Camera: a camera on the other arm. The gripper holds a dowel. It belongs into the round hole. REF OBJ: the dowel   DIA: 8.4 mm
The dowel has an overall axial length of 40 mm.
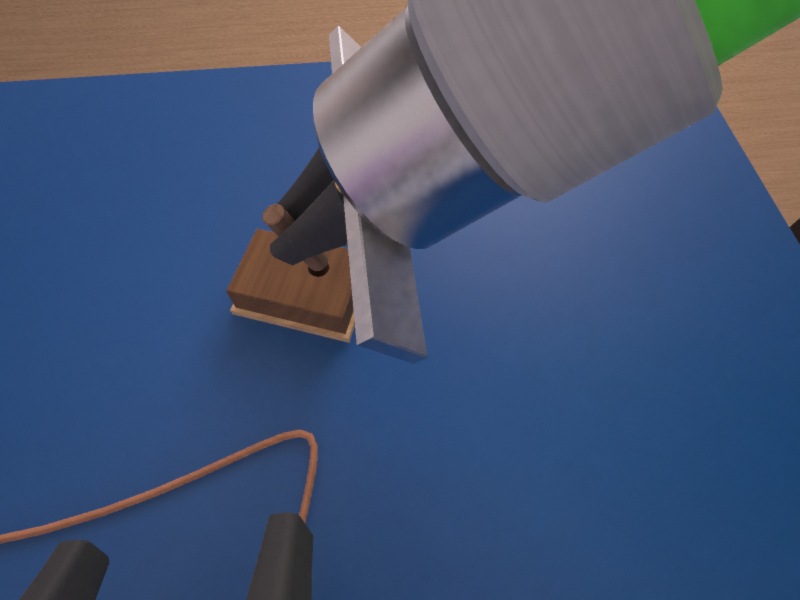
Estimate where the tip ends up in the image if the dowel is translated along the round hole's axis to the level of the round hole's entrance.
(321, 273)
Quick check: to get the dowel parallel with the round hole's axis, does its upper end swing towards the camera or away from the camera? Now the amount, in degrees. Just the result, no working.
away, 2.7°
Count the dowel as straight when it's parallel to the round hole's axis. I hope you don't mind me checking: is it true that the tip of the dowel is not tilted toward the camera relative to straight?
Yes
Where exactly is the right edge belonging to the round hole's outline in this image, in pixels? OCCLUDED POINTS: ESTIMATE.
(329, 265)
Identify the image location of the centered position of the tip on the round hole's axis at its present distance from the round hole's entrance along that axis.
(315, 256)
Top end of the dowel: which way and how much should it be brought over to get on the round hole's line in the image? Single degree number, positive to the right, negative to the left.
16.9°
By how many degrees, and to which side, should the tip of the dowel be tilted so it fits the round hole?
16.9° to the left
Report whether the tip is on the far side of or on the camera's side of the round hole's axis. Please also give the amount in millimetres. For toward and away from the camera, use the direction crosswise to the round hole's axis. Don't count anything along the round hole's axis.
camera's side, 3 mm
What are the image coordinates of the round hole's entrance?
(318, 267)
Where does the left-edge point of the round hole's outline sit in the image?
(308, 270)
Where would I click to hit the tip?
(319, 262)
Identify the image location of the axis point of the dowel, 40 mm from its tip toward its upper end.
(273, 214)
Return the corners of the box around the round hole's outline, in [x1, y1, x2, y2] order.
[308, 259, 329, 276]
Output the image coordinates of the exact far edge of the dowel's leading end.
(317, 255)
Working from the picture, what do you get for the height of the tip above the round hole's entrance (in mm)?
9 mm
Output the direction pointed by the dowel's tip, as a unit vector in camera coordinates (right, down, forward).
[0.26, 0.35, 0.90]
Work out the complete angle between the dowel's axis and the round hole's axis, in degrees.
17.2°
